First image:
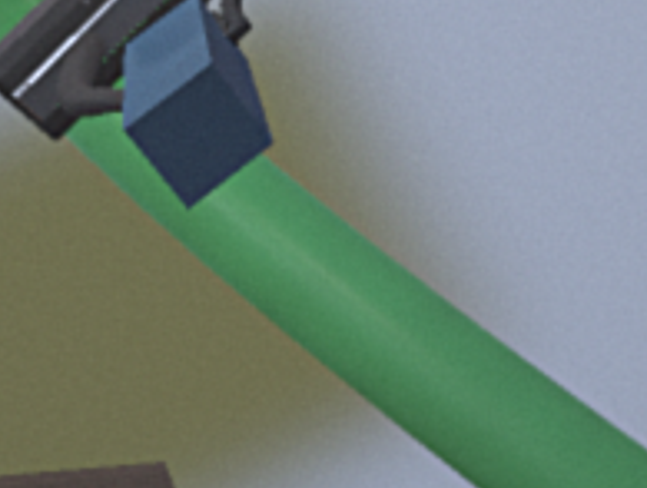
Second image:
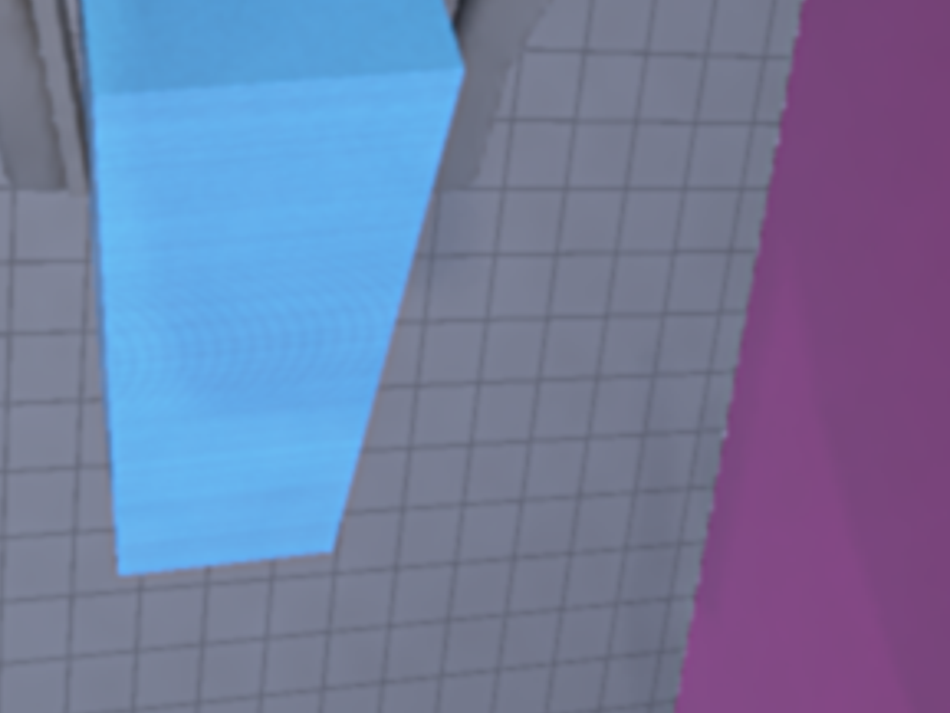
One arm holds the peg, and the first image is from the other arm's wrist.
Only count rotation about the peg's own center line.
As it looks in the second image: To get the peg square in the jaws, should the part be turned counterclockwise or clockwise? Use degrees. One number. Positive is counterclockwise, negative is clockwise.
-8
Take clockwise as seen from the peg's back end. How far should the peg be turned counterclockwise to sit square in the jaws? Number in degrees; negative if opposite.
-8
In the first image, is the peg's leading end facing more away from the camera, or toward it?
toward
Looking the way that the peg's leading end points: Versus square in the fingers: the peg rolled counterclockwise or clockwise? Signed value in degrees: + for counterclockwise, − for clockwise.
8
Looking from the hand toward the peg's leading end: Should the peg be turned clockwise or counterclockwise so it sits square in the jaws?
clockwise
